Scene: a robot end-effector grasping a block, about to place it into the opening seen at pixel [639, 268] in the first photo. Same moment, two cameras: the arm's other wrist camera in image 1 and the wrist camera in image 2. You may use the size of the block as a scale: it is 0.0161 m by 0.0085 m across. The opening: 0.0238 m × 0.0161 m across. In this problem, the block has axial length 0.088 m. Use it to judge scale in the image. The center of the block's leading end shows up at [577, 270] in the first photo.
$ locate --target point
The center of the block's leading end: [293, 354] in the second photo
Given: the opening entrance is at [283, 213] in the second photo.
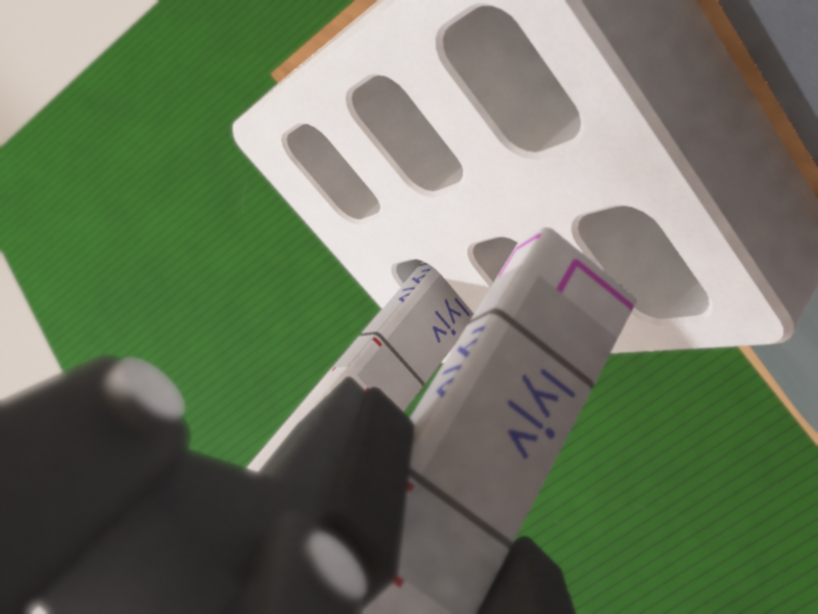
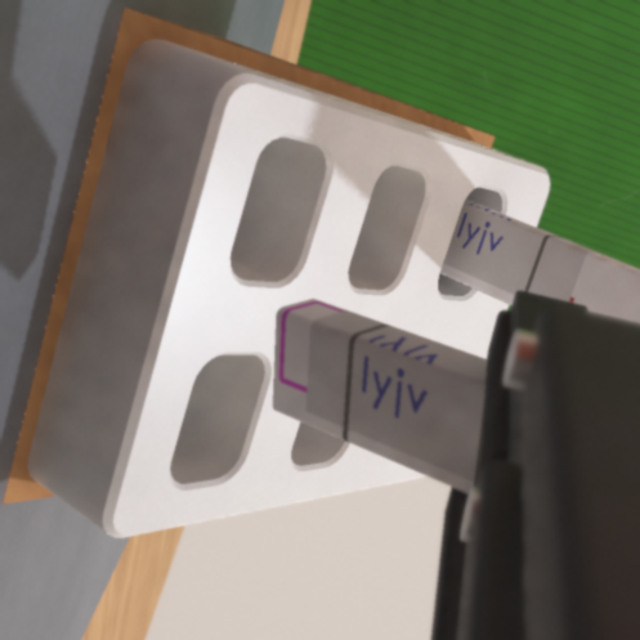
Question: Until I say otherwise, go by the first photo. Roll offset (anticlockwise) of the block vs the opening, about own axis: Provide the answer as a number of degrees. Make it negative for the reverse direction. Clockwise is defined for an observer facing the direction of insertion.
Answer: 13

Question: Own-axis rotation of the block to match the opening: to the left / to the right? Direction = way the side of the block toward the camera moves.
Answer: Right

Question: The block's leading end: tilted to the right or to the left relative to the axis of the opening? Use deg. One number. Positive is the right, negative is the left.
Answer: -5

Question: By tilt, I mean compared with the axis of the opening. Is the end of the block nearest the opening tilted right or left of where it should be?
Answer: left

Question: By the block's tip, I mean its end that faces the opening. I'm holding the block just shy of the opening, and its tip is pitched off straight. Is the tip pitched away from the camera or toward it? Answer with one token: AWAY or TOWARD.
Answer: TOWARD

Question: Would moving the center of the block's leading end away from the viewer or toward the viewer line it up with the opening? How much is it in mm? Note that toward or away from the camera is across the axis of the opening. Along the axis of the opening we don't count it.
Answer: 18.6 mm away
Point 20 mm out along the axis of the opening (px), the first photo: [580, 357]
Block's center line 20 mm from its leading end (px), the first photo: [508, 391]
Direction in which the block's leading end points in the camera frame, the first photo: [0.51, -0.76, 0.40]
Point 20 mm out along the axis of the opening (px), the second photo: [375, 256]
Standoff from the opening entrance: 20.1 mm
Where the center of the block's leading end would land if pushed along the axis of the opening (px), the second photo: [200, 303]
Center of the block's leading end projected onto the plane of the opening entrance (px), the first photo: [644, 176]
